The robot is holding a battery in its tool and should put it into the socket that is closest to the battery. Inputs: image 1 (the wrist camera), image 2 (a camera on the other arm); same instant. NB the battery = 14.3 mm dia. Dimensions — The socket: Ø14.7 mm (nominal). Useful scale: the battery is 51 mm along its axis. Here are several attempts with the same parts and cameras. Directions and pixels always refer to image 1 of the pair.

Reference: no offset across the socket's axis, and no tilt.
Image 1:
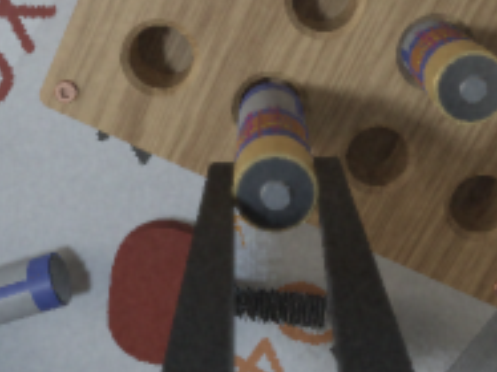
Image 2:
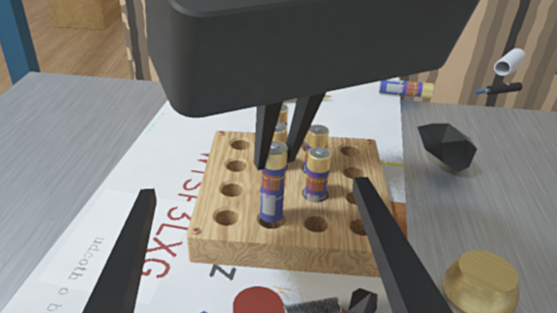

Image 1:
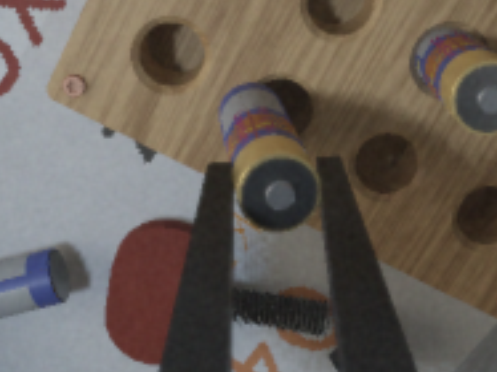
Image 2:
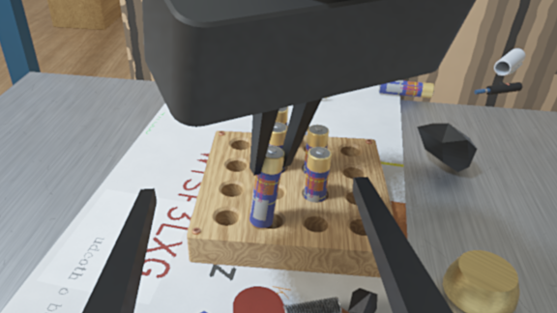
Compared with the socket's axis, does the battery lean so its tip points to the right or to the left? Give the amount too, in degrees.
left, 6°

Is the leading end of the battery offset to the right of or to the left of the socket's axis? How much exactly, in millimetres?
left, 7 mm

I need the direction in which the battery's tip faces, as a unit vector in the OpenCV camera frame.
[-0.10, -0.27, 0.96]

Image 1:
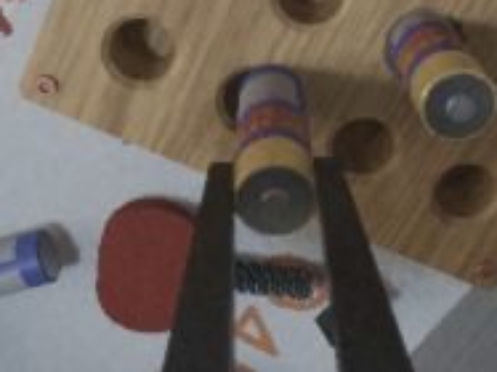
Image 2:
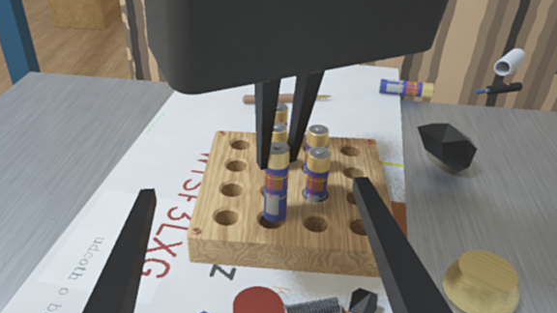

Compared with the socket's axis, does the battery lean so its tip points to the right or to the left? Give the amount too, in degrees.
0°

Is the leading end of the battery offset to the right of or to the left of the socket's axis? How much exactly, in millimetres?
right, 4 mm

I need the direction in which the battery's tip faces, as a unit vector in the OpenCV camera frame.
[0.01, -0.38, 0.92]
